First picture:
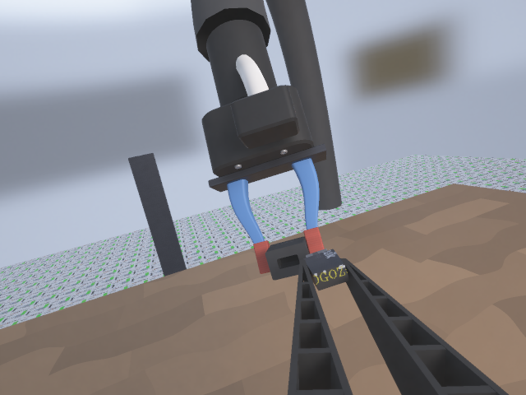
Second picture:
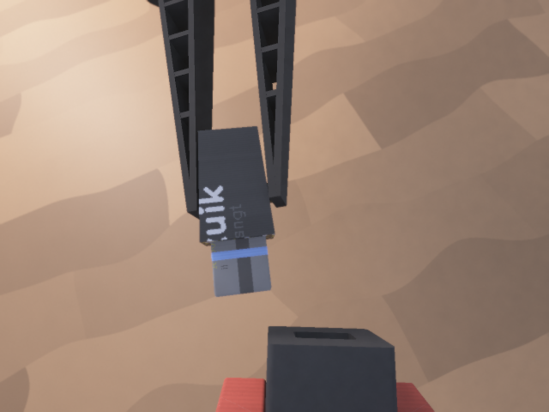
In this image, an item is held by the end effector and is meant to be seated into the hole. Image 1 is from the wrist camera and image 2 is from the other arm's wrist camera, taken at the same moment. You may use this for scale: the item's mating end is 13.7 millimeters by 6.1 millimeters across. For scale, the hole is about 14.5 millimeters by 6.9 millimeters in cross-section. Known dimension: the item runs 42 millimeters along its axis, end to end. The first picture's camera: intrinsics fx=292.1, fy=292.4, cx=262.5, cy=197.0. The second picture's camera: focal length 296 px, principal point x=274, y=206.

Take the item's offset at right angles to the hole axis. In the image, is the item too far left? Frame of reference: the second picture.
Yes
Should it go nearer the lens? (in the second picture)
No
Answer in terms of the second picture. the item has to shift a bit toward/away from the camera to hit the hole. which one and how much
away, 2.2 mm
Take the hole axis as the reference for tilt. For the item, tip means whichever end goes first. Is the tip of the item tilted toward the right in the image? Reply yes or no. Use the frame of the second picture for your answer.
yes
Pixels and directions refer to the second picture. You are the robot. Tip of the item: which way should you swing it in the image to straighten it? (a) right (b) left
b
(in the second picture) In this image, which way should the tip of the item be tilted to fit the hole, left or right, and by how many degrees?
Left, 8.6 degrees
